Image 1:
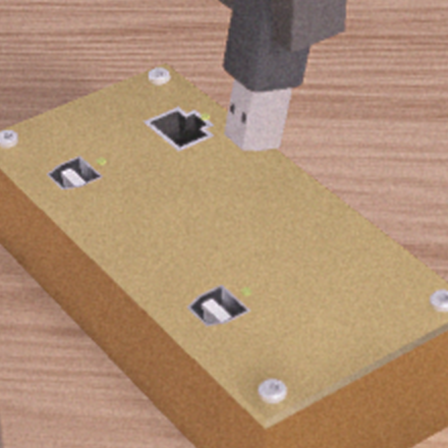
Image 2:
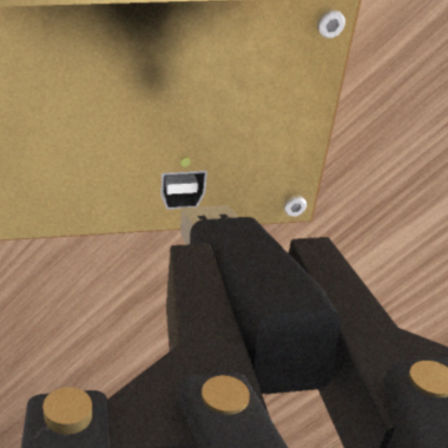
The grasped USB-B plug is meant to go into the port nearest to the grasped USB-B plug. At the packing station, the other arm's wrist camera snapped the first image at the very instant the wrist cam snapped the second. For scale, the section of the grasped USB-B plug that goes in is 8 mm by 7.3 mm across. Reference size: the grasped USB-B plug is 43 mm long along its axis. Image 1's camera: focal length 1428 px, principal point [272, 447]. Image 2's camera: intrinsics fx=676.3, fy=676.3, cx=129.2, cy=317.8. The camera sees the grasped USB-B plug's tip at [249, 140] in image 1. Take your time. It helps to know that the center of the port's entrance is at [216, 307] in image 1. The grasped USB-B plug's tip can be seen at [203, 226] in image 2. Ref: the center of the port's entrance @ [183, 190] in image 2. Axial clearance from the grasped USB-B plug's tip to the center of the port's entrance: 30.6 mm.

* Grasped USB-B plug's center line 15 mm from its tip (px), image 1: [265, 60]
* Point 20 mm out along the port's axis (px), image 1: [208, 221]
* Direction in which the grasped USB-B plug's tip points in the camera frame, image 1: [-0.18, 0.76, 0.62]
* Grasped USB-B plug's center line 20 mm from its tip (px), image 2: [237, 273]
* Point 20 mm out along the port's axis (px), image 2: [201, 245]
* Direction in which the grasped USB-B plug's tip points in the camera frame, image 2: [-0.14, -0.45, 0.88]
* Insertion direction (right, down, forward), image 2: [-0.12, -0.66, 0.74]
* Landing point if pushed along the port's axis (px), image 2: [173, 141]
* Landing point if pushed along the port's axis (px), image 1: [258, 275]
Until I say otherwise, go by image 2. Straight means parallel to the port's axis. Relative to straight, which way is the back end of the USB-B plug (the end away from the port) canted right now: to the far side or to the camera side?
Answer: Camera side
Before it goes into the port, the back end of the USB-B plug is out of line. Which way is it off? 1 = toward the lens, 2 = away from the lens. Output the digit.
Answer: 1
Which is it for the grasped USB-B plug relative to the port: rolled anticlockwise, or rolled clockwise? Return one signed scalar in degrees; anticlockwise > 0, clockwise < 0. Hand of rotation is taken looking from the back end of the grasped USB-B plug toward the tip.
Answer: -1
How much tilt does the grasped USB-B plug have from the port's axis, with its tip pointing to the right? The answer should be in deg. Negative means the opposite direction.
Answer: -7
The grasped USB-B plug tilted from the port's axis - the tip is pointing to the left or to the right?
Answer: Left
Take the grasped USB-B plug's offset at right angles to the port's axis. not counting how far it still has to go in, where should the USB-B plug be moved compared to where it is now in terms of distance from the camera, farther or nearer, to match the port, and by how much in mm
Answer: farther, 12 mm
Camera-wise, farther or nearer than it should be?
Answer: Nearer
